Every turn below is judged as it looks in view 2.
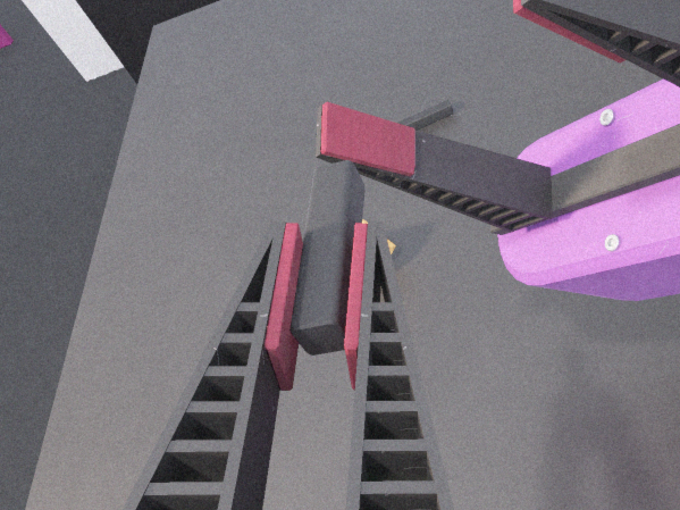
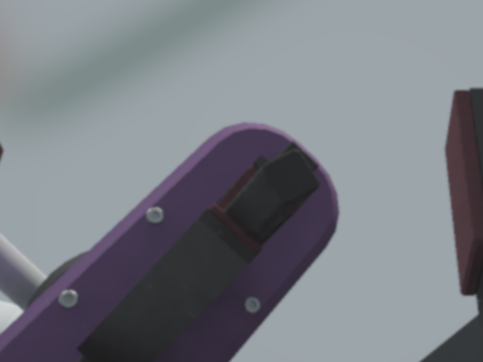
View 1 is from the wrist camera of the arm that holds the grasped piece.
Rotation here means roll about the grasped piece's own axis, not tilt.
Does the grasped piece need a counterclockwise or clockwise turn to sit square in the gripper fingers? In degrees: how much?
counterclockwise, 17°
